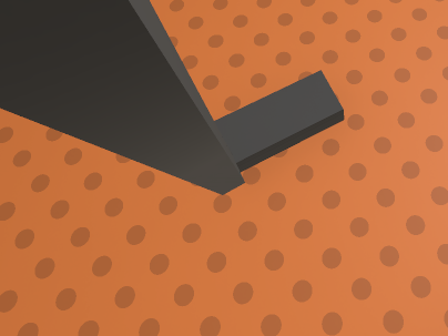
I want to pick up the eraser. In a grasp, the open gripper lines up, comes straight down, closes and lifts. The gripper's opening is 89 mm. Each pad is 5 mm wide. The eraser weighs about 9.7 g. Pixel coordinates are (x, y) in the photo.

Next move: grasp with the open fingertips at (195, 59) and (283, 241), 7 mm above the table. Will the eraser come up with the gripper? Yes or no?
Yes
